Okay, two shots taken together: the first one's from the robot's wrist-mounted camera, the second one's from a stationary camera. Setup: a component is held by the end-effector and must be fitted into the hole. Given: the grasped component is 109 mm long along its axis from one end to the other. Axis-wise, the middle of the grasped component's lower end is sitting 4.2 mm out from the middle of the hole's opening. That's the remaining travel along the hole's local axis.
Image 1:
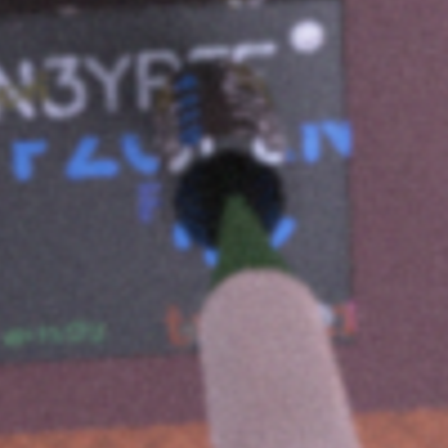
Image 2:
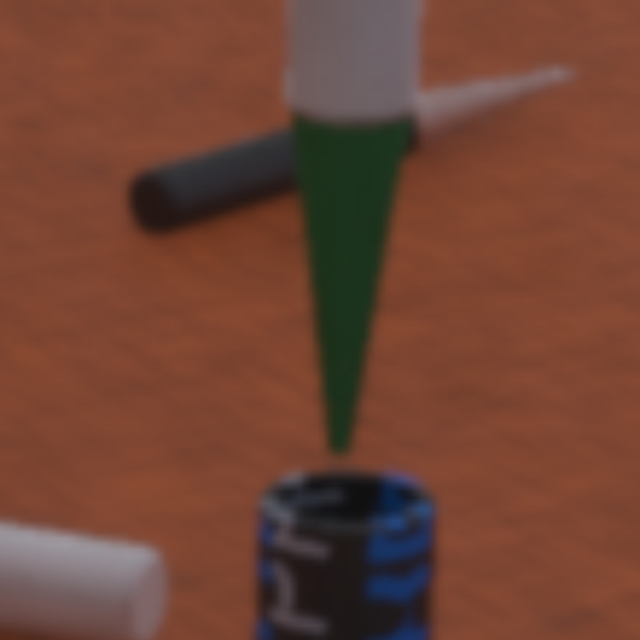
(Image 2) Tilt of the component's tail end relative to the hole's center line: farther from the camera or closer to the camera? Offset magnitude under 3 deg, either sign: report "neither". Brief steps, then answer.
Tip at [339, 452]
30 mm back along its center line: [350, 138]
If it were straight, that would be at [349, 139]
The difference has a component of 0.6 px farther from the camera
At about 2.89 px/mm, that's 0.6 / 2.89 = 0.2 mm
Its tail end leans asin(0.2 / 30) = 0° that way
=> neither
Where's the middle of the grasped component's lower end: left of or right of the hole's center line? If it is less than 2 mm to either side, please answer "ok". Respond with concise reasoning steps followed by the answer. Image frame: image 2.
Tip at [339, 452], hole at [348, 497]
Gap along the axis ≈ 4.2 mm
Pushed straight in, it lands at [337, 495]
Its miss has a component of 10.6 px left
Scale that way ≈ 10.83 px/mm
Offset = 10.6 / 10.83 = 1.0 mm
=> ok
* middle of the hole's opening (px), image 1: [229, 201]
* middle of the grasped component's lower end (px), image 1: [235, 205]
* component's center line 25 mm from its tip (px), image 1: [253, 291]
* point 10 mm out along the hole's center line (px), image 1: [234, 232]
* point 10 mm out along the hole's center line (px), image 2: [351, 394]
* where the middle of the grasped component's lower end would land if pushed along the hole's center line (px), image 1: [233, 193]
